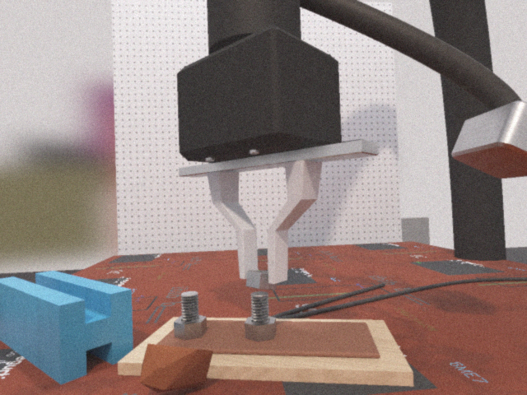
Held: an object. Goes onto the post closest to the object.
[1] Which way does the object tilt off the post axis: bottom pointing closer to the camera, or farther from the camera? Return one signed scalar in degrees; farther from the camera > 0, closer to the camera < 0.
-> -7

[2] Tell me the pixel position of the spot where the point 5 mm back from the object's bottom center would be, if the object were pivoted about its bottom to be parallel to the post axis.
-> (261, 278)

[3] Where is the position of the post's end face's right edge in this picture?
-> (268, 293)

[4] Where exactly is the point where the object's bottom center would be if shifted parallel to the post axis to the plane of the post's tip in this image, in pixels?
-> (261, 292)

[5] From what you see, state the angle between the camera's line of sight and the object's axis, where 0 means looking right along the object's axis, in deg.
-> 83°

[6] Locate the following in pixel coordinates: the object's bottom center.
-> (261, 287)

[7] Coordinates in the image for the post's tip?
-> (259, 293)

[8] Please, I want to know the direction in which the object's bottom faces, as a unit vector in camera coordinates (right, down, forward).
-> [-0.11, 0.99, -0.14]

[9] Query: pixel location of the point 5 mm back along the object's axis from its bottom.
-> (262, 278)

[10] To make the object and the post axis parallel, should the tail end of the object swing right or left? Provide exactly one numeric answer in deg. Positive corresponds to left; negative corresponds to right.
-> 8

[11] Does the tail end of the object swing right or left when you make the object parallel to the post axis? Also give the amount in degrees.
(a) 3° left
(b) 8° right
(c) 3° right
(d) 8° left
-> d
